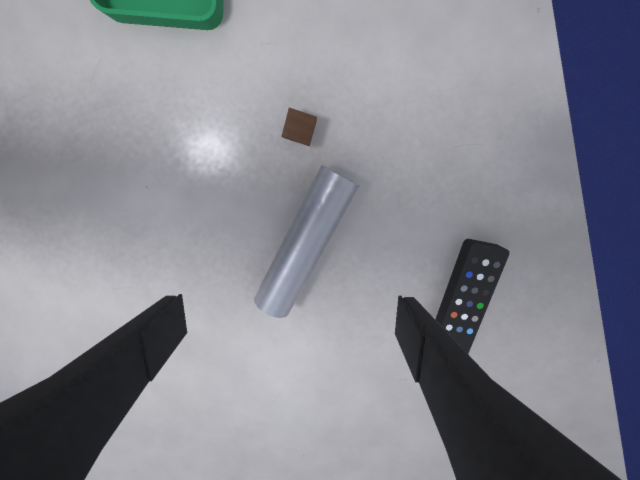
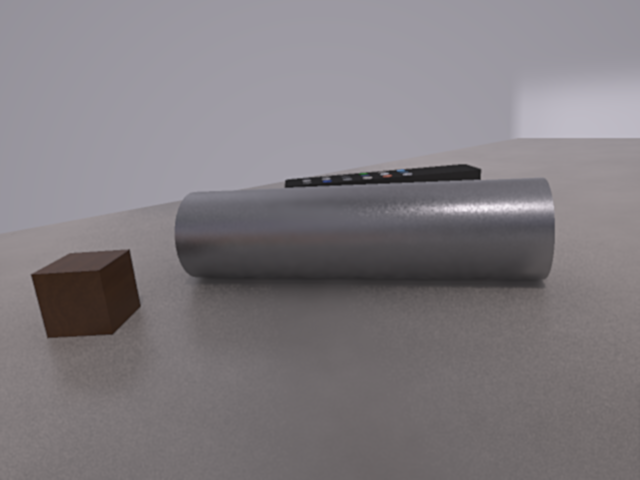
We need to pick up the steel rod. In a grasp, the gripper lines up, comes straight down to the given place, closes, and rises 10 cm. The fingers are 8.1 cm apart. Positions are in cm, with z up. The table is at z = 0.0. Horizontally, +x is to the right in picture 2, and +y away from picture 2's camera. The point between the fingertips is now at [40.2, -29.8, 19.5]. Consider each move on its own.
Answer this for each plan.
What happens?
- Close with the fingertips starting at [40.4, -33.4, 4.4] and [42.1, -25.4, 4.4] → The fingers miss it, and close on air.
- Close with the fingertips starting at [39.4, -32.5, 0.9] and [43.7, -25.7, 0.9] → It swings in the fingers, since they grip too far from its center of mass.
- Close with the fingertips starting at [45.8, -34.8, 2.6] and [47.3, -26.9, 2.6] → It slips out of the fingers as they lift.
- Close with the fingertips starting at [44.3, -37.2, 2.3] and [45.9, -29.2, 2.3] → A finger hits the steel rod on the way in.
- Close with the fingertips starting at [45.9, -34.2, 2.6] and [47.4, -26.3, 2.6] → It slips out of the fingers as they lift.
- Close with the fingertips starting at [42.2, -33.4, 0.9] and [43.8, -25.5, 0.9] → It's held firmly, and lifts cleanly.
